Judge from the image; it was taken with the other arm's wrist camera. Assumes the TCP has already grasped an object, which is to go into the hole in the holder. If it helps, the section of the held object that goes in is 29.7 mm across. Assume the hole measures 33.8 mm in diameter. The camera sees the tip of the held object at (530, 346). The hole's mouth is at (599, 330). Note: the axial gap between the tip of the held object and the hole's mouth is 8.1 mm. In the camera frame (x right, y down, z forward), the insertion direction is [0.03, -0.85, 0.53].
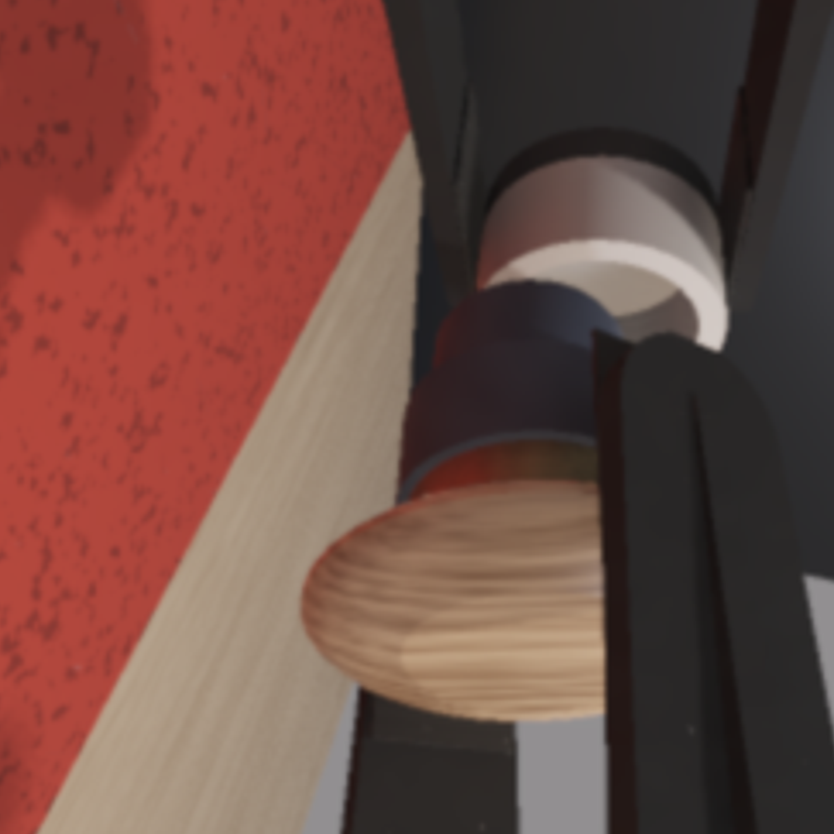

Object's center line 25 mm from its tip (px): (533, 472)
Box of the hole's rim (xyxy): [498, 260, 700, 388]
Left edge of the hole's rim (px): (498, 325)
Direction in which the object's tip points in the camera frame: [-0.05, -0.79, 0.62]
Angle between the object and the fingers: 9°
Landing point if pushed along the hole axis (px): (533, 307)

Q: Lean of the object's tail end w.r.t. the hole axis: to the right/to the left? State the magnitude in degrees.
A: 4° right

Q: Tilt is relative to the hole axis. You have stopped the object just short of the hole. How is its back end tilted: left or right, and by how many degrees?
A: Right, 4°

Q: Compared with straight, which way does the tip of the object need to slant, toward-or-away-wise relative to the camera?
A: Toward the camera

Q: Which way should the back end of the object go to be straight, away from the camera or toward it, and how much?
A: Away from the camera, 6 degrees.

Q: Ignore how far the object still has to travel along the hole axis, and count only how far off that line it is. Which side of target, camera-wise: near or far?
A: Near.

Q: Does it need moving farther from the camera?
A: Yes.
